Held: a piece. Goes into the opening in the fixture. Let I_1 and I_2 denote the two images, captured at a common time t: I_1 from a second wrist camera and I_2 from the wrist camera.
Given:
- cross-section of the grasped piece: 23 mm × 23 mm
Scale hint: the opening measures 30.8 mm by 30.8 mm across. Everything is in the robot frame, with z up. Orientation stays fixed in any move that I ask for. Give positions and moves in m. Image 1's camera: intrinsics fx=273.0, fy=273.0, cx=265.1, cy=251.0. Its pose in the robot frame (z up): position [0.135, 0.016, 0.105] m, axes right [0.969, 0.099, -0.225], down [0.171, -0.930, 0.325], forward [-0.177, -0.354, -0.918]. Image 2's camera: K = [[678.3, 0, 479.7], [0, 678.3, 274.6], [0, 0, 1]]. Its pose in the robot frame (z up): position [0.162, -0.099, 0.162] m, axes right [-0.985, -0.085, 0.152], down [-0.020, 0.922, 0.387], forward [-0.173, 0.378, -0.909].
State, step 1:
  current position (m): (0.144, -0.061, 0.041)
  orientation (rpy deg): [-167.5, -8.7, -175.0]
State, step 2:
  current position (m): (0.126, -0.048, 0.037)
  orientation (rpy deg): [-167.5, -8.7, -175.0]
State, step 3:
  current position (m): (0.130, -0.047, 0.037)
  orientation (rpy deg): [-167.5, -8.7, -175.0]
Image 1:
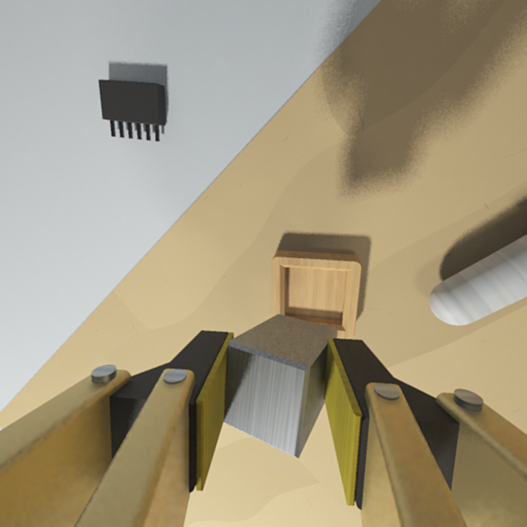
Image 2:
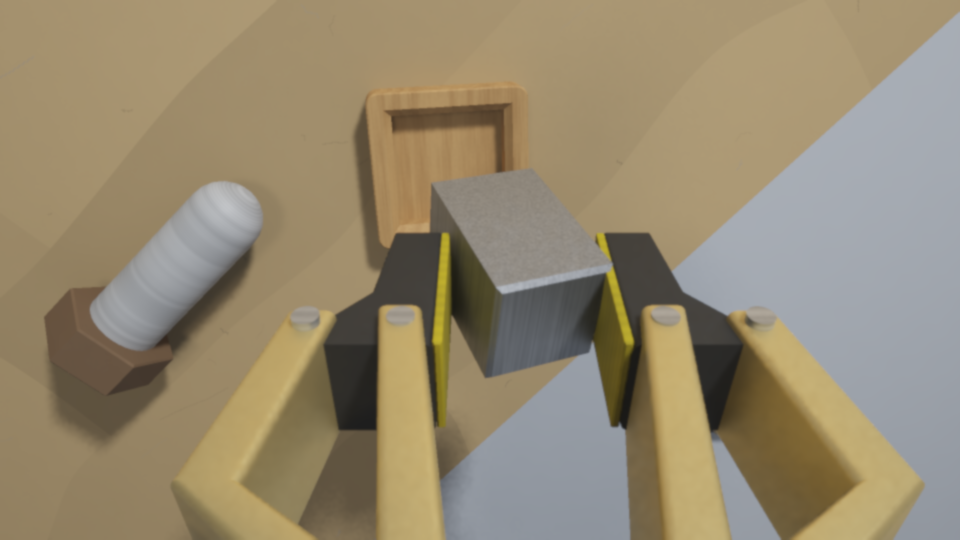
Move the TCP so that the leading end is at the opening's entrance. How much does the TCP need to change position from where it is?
(0.001, 0.000, -0.041)
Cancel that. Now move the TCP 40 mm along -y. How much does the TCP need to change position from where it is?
(0.000, -0.040, 0.000)
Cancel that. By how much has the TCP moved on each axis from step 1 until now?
(-0.014, 0.014, -0.004)
